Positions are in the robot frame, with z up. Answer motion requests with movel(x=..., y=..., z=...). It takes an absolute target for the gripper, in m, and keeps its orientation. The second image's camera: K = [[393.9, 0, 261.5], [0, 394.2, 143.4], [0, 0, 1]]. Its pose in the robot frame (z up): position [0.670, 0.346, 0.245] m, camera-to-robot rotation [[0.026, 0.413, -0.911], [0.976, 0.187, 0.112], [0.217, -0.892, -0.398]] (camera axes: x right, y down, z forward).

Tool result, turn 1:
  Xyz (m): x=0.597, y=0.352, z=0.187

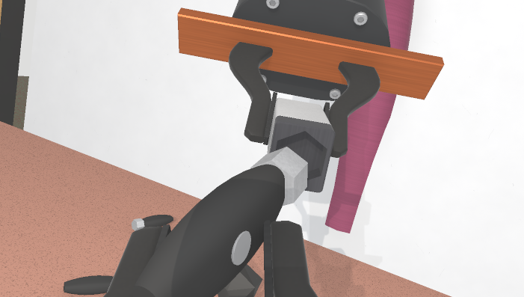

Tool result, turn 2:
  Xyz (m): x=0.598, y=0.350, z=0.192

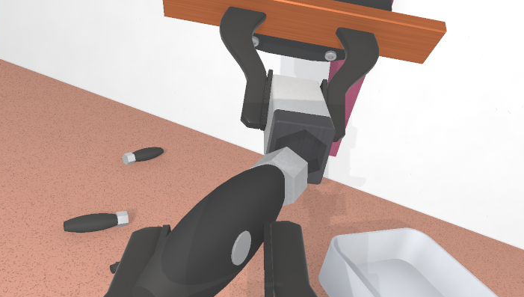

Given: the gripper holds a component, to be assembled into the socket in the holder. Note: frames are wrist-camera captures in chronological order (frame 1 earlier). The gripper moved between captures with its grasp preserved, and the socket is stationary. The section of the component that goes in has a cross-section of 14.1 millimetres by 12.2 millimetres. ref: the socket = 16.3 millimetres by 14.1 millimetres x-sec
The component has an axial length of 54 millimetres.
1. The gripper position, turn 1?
x=0.597, y=0.352, z=0.187
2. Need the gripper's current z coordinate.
0.192
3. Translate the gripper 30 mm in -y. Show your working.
Now at x=0.598, y=0.350, z=0.192
Move by x=0.000, y=-0.030, z=0.000
x: 0.598 + 0.000 = 0.598
y: 0.350 - 0.030 = 0.320
z: 0.192 + 0.000 = 0.192
Final answer: movel(x=0.598, y=0.320, z=0.192)
